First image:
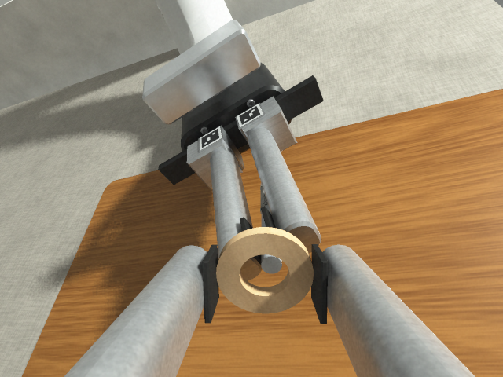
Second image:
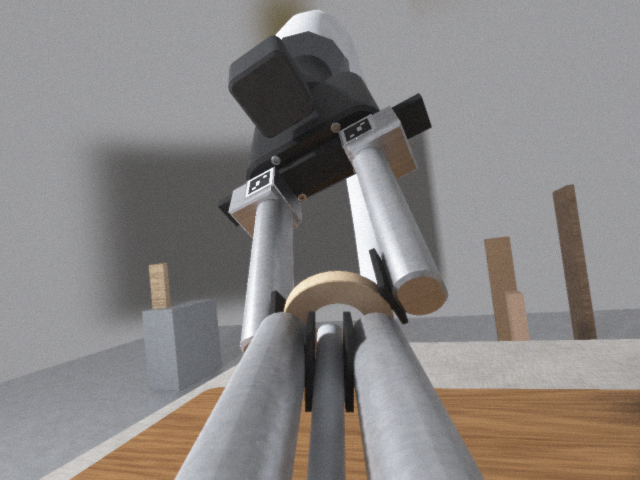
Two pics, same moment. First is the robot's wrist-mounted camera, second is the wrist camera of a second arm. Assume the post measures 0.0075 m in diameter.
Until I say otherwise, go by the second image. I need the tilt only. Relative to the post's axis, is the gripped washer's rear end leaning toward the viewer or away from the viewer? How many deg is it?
0.5° toward
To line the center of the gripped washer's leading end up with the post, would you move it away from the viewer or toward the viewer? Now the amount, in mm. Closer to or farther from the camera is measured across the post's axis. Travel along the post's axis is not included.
1 mm away
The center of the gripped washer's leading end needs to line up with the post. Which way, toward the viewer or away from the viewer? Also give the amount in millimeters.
1 mm away
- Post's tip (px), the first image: (271, 265)
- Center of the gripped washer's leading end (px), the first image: (264, 267)
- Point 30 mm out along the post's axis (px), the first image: (275, 339)
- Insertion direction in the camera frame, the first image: [0.04, -0.36, 0.93]
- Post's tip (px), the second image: (330, 333)
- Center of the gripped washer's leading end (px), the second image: (338, 326)
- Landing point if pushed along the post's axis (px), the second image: (338, 330)
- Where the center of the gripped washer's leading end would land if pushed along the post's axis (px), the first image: (264, 265)
